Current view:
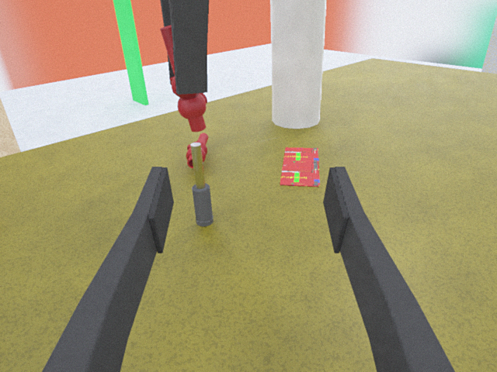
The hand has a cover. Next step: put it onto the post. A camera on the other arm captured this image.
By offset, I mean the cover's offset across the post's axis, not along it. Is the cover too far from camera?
Yes
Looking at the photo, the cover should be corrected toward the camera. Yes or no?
Yes
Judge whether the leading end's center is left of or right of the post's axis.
Right
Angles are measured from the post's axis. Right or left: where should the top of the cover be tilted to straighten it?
right
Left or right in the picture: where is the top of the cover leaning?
Left
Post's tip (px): x=195, y=144
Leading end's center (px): x=198, y=128
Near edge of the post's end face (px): x=195, y=146
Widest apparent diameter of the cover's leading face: 15 px
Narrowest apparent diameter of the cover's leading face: 6 px
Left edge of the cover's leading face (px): x=191, y=130
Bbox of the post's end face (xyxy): [190, 142, 200, 146]
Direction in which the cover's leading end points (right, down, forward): [0.20, 0.82, 0.53]
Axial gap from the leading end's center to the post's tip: 8.6 mm
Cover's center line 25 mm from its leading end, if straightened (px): x=195, y=98
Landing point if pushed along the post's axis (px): x=199, y=138
